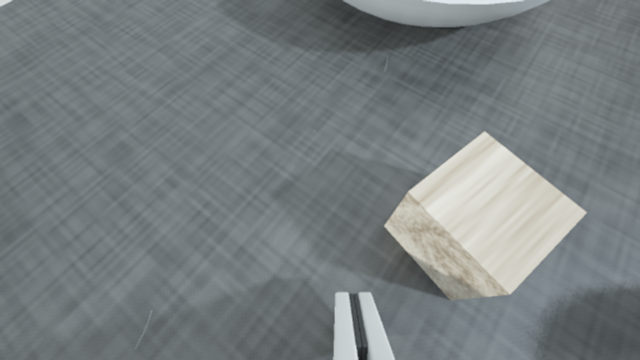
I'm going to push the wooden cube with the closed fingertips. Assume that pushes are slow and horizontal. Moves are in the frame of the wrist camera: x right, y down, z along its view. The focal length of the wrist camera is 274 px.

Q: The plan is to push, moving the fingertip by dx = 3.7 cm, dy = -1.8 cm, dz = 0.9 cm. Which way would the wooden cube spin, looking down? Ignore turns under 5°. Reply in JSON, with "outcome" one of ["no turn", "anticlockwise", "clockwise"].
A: {"outcome": "anticlockwise"}

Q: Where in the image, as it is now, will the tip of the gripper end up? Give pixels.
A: (450, 258)

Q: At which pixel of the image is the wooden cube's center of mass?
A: (466, 220)

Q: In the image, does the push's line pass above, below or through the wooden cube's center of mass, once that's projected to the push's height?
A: Below it
